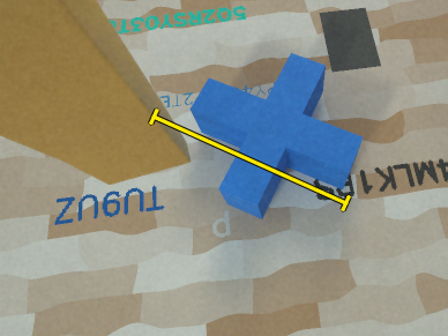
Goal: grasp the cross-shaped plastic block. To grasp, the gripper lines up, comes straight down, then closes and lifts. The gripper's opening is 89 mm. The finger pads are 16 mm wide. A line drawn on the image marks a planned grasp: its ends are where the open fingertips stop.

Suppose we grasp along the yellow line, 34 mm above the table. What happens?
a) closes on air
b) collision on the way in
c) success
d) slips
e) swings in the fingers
a
